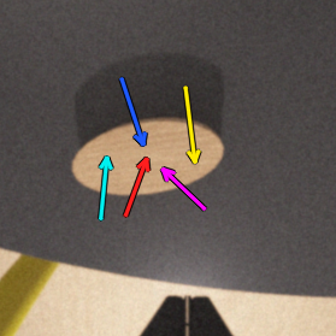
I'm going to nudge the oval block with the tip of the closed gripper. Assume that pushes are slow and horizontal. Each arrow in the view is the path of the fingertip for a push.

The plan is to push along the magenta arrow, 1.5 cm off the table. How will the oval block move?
It slides along with almost no turn.
